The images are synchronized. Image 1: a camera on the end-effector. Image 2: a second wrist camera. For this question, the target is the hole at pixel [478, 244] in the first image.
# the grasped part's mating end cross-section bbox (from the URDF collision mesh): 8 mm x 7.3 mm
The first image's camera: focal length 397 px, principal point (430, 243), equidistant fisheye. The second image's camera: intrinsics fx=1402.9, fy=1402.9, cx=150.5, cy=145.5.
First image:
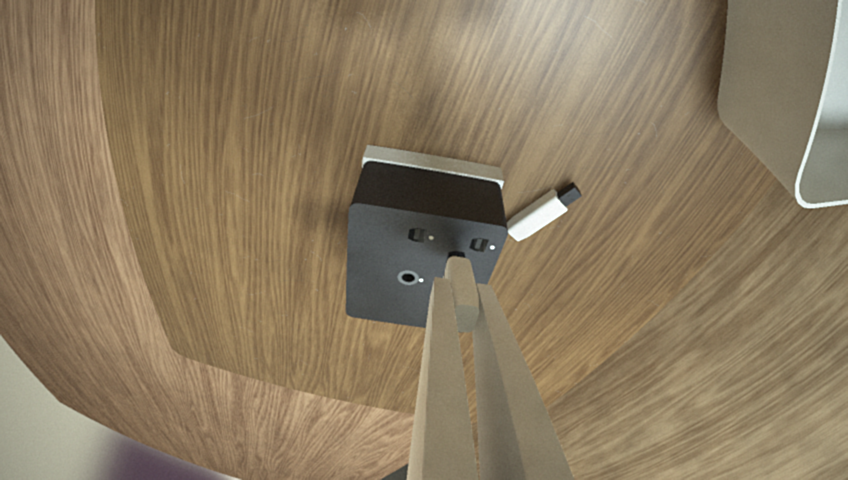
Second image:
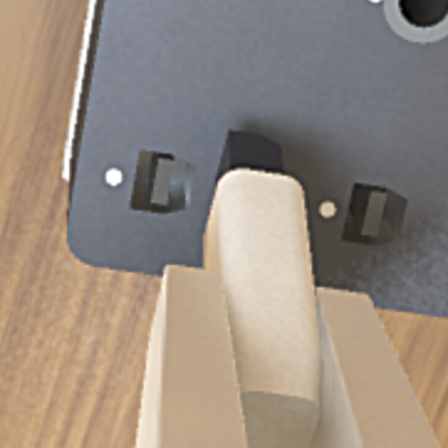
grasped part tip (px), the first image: (454, 258)
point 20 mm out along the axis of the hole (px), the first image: (480, 276)
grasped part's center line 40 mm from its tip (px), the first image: (462, 305)
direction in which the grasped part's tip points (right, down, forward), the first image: [-0.02, -0.42, 0.91]
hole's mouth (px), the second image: (163, 183)
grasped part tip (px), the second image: (248, 157)
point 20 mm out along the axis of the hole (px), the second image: (171, 236)
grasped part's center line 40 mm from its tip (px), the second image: (263, 374)
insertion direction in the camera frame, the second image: [-0.04, -0.30, 0.95]
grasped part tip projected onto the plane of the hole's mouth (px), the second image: (245, 147)
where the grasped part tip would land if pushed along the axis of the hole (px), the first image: (454, 251)

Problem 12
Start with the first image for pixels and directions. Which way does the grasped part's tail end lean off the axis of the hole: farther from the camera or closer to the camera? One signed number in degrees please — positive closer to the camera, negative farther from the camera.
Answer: +18

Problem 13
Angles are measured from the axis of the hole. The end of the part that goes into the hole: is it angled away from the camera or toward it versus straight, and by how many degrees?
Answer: Away from the camera, 18°

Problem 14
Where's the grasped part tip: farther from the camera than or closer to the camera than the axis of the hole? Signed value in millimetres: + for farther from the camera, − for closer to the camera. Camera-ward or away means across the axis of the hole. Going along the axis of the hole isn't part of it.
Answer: +4

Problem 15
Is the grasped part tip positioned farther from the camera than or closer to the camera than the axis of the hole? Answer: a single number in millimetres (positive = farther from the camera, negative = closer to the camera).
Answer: +4

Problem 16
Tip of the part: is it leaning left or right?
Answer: Left.

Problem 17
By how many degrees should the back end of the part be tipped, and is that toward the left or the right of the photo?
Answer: 5°, toward the left.

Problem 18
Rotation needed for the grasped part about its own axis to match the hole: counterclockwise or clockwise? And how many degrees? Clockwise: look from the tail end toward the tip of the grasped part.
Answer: 0 deg
